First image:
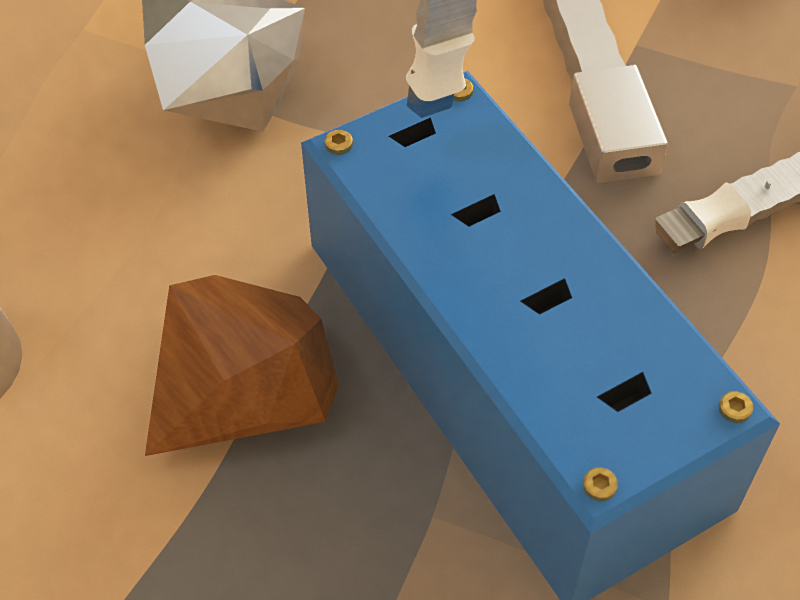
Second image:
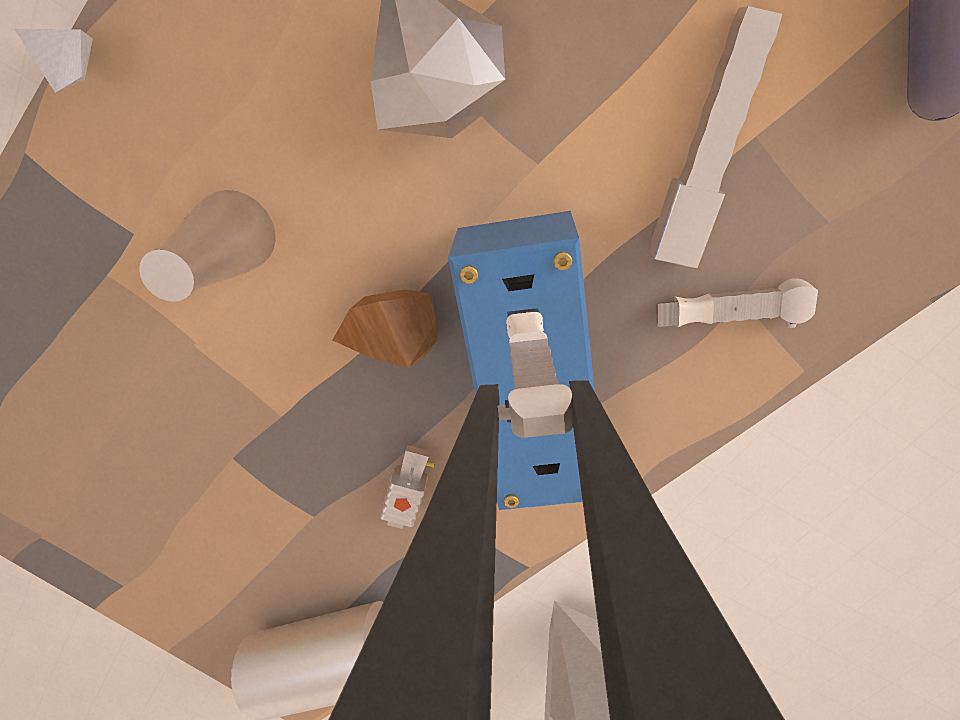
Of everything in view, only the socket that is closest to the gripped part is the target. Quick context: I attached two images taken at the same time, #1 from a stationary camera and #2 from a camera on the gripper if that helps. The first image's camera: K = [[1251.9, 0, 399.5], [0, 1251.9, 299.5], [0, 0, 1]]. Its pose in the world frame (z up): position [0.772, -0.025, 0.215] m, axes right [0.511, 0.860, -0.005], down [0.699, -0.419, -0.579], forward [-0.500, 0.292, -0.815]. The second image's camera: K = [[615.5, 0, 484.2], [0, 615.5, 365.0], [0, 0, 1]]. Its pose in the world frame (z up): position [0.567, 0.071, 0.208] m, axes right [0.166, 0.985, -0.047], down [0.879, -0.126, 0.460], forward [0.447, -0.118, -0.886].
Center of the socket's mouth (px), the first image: (414, 133)
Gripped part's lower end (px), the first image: (431, 106)
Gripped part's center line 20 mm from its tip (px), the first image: (444, 27)
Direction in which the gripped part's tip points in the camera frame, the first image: [-0.09, 0.56, 0.83]
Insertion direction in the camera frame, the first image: [0.01, 0.58, 0.82]
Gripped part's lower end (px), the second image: (522, 315)
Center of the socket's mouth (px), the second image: (519, 283)
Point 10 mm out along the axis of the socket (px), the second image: (519, 295)
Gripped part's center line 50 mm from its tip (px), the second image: (542, 417)
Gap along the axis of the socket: 11.9 mm
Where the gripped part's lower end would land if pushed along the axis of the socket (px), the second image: (522, 299)
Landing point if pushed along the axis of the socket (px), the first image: (430, 150)
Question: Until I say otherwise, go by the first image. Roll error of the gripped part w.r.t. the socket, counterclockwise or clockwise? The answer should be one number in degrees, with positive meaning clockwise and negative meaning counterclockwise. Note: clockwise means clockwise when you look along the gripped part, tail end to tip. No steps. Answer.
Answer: 3
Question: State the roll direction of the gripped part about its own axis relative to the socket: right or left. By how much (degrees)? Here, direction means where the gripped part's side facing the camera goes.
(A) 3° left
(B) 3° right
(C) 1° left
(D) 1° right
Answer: A
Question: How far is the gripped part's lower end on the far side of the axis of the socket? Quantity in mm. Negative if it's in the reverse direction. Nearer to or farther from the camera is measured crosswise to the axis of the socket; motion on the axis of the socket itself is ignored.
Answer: -4.4
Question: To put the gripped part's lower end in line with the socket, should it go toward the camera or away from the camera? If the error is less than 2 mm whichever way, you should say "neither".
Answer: Away
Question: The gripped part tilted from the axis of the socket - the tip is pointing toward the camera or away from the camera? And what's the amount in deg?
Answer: Away, 1°
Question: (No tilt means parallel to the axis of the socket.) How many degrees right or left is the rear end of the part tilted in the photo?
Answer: 5° right.
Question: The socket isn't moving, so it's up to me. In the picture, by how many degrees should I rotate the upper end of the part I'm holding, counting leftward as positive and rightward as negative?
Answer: 5°
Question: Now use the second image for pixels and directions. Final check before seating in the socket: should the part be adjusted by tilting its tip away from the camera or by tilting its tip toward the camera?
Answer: It should be adjusted by tilting its tip 3° away from the camera.
